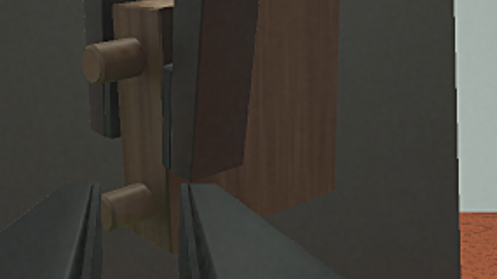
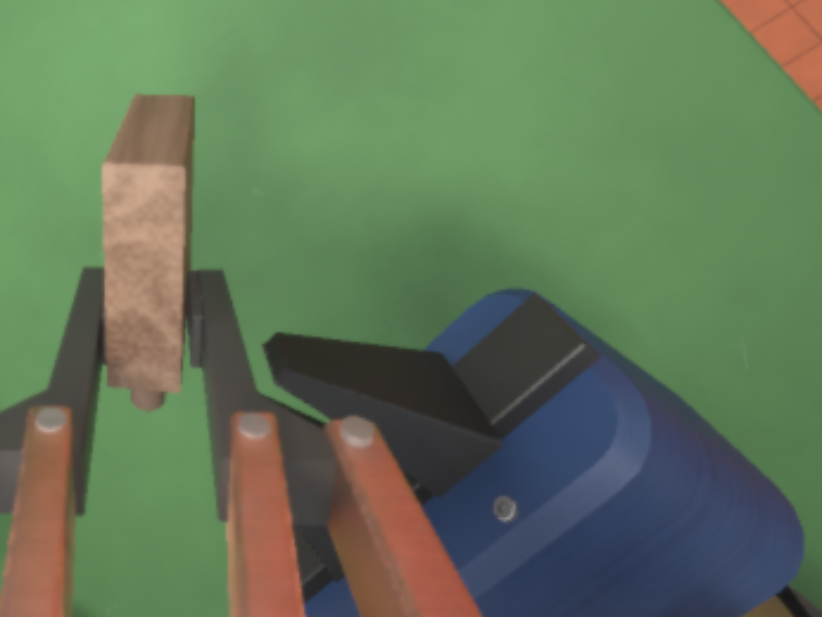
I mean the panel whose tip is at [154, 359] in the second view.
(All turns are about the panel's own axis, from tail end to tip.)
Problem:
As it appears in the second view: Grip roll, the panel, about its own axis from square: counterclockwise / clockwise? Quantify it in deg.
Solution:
5 degrees clockwise

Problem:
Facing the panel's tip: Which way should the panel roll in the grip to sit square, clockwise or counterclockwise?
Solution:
clockwise

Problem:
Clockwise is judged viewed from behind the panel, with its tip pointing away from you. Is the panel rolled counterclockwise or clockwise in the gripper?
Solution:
clockwise
